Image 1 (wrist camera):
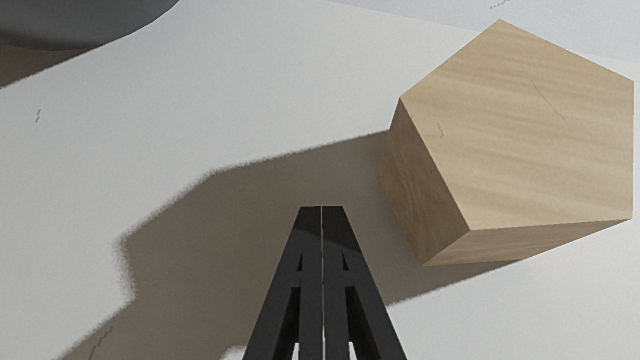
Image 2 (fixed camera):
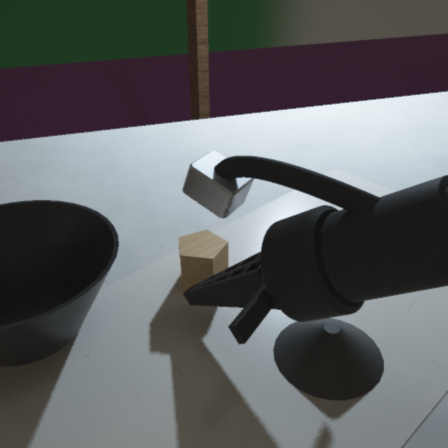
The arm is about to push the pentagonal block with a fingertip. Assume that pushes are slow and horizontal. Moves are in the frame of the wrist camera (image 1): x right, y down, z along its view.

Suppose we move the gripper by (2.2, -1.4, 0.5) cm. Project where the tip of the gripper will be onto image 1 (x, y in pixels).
(416, 161)

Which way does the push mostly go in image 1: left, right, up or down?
right

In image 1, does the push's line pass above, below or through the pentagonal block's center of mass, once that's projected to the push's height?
Above it

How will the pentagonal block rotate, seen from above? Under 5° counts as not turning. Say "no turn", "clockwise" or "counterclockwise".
clockwise
